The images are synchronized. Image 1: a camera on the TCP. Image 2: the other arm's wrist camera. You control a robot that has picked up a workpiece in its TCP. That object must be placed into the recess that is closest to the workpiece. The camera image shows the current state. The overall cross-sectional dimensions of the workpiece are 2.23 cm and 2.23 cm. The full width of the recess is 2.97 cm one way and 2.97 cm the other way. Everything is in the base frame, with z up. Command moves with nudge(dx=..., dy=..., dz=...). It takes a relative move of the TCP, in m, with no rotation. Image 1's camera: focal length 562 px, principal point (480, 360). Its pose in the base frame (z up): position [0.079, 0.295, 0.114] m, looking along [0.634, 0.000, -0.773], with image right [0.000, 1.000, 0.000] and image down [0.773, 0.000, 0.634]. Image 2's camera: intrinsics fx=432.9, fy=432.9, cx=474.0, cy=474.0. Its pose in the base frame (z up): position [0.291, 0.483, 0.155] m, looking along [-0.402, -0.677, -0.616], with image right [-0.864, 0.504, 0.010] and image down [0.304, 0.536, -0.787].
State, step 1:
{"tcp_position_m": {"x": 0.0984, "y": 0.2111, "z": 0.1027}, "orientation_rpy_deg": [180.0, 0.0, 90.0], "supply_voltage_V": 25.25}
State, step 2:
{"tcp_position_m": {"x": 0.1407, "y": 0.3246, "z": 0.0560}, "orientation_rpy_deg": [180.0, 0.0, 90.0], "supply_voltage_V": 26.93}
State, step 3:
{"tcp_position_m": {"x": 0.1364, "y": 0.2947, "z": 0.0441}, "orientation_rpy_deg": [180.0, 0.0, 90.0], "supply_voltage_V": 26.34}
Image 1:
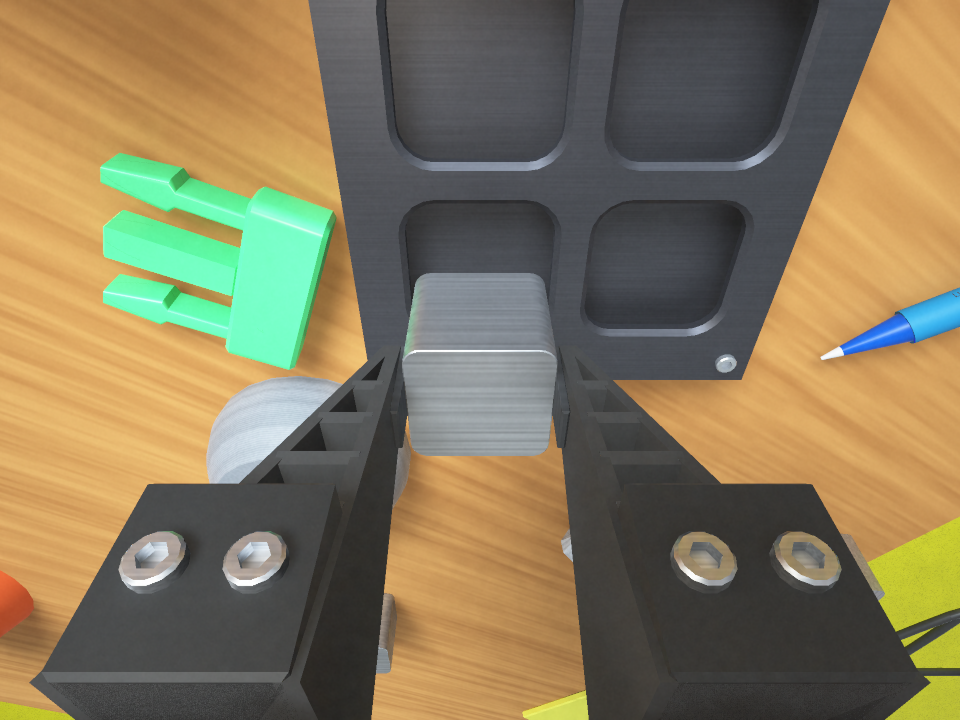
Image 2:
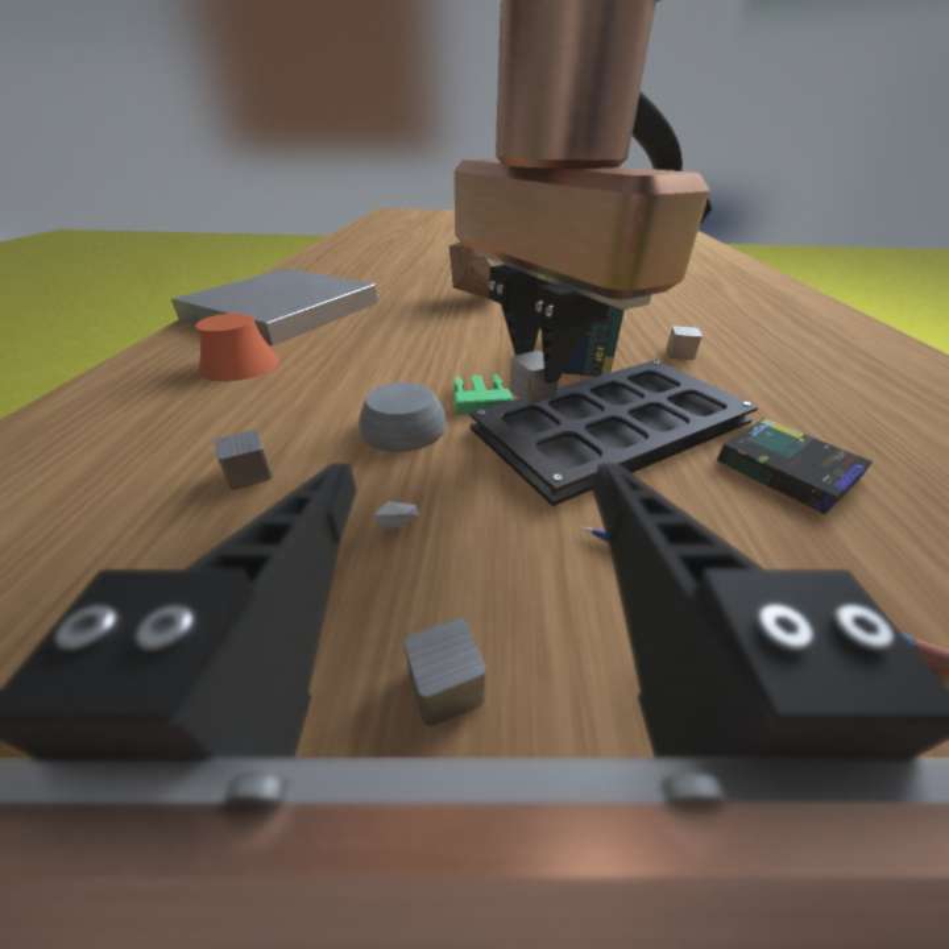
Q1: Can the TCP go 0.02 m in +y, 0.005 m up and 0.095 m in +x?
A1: nudge(dx=0.0950, dy=0.0200, dz=0.0050)
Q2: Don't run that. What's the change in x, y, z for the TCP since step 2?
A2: {"x": -0.0043, "y": -0.0299, "z": -0.0119}
